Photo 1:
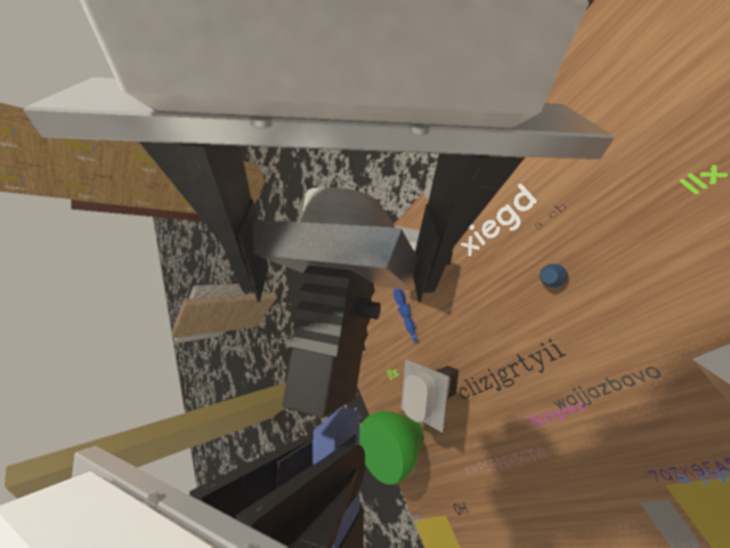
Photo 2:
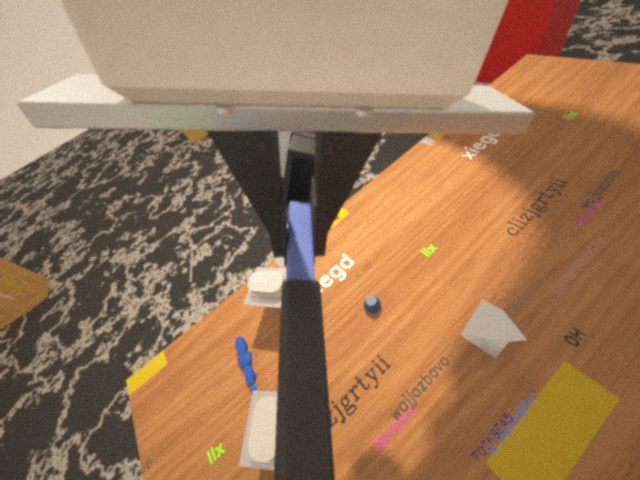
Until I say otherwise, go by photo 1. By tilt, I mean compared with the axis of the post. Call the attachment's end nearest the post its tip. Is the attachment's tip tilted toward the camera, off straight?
Yes.
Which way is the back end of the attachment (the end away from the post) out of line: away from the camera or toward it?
Away from the camera
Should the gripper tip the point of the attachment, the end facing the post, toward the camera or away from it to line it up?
Away from it
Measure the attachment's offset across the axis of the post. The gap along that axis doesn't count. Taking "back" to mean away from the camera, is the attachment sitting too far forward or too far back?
too far forward
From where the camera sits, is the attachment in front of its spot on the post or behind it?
in front
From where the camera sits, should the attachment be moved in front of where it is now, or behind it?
behind
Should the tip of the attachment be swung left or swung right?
It should be swung right.
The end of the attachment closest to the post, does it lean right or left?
It leans left.
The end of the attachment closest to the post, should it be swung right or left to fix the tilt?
It should be swung right.
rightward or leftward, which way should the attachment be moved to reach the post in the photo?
rightward
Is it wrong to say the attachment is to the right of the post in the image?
Yes
